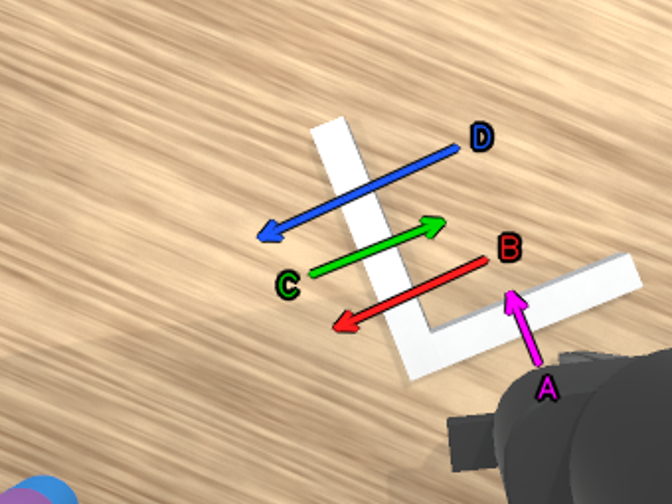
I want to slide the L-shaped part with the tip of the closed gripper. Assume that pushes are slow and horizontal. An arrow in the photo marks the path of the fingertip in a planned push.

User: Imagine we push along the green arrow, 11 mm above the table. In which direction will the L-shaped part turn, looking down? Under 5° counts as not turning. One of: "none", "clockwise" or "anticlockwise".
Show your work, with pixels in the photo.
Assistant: The push goes from (312, 274) to (441, 222).
In the photo, it goes mostly right.
The center of mass is at (447, 274).
The push's line passes above the center of mass.
Pushing right, above the center of mass, turns it clockwise.
Answer: clockwise
